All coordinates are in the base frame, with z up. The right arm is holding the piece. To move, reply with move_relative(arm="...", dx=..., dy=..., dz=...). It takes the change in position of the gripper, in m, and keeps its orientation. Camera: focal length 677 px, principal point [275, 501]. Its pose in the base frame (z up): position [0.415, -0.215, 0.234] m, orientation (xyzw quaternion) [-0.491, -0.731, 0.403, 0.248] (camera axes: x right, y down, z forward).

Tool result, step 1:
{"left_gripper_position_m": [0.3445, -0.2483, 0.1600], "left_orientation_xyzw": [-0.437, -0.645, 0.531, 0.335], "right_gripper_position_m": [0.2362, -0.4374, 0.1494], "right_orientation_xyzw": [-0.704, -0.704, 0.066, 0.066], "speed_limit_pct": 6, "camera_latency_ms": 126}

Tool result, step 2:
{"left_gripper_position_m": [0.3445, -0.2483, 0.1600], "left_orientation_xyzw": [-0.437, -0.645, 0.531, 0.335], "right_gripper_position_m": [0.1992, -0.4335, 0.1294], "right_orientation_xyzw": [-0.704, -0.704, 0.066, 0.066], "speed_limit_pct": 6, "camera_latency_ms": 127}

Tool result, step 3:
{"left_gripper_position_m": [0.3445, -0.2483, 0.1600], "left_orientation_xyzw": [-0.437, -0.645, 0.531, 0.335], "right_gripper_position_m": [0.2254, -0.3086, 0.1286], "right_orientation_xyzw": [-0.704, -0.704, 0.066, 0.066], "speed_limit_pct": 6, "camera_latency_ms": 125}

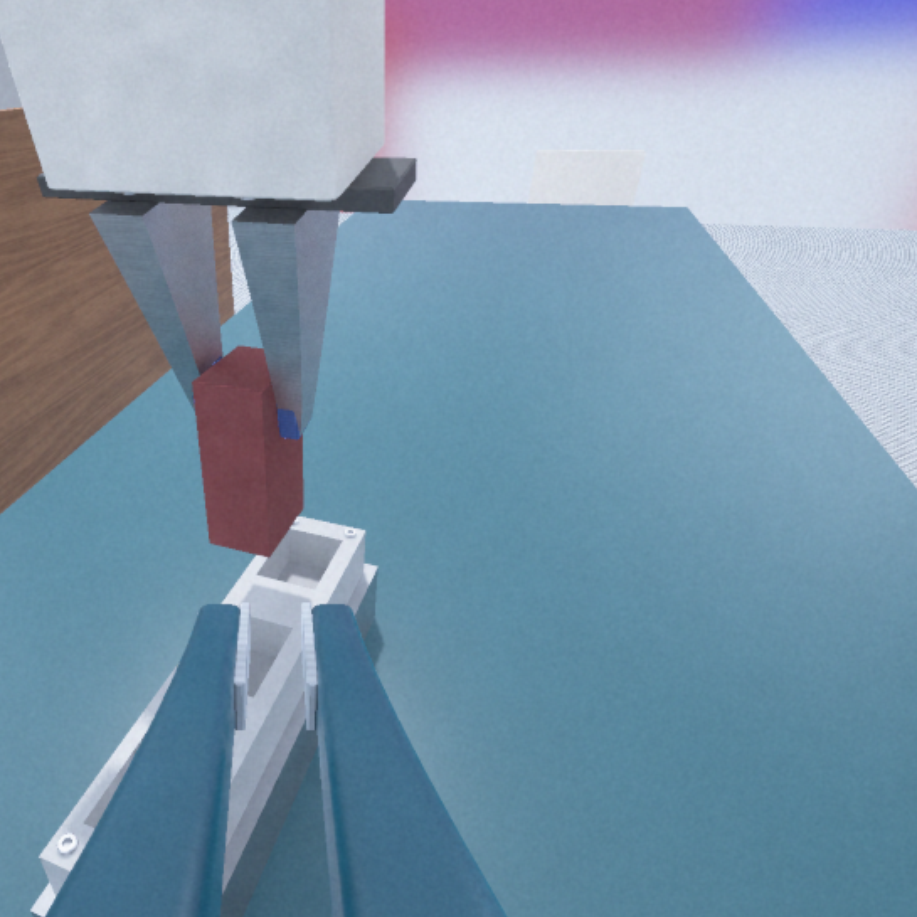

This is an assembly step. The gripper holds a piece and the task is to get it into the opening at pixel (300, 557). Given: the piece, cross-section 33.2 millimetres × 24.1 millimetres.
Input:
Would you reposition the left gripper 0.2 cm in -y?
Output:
move_relative(arm="left", dx=0.0000, dy=-0.0020, dz=0.0000)
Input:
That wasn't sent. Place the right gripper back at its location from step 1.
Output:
move_relative(arm="right", dx=0.0108, dy=-0.1288, dz=0.0208)
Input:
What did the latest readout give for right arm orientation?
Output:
[-0.704, -0.704, 0.066, 0.066]
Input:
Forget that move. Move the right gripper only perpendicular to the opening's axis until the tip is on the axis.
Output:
move_relative(arm="right", dx=-0.0233, dy=0.0078, dz=0.0000)
